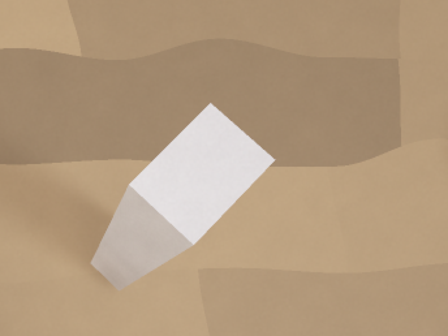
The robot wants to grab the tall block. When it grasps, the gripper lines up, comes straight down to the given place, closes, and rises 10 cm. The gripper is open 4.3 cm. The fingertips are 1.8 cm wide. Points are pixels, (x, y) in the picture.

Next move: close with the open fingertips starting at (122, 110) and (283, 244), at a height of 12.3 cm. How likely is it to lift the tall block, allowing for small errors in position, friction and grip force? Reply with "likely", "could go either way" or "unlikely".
could go either way
